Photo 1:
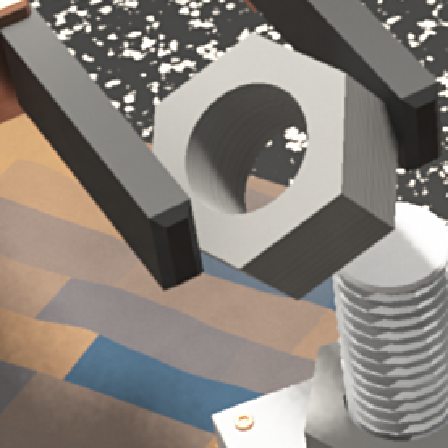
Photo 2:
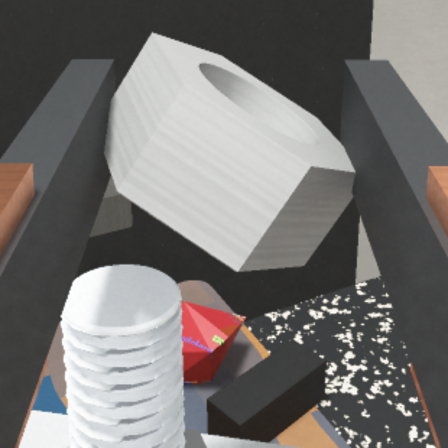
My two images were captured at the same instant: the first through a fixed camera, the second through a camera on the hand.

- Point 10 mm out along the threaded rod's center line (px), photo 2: (118, 247)
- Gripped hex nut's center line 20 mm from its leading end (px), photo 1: (247, 148)
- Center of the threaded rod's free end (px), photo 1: (391, 244)
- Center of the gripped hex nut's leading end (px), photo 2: (197, 197)
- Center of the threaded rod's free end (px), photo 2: (121, 293)
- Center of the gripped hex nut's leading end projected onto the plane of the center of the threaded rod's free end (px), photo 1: (313, 265)
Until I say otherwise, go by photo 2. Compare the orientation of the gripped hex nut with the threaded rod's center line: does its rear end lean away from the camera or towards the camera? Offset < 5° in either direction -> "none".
none
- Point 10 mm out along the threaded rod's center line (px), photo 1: (388, 209)
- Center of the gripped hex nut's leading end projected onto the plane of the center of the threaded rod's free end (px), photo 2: (198, 306)
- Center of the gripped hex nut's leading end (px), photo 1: (303, 185)
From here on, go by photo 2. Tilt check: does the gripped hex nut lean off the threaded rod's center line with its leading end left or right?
Left
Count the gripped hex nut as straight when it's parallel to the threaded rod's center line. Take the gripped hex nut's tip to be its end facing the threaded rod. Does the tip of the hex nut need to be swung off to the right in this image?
Yes.
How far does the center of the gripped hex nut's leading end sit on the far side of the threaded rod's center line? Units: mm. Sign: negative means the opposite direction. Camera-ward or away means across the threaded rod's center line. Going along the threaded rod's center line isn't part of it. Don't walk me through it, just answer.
-5.3
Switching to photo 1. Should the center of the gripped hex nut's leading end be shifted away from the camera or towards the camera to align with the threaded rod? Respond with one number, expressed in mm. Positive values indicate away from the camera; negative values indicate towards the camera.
+3.5
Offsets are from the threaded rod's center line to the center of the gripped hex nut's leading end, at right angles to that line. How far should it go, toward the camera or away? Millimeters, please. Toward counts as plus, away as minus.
-3.5 mm
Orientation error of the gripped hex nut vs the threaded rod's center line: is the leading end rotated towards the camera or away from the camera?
Away
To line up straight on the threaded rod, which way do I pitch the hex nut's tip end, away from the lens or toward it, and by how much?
Toward the lens, 20°
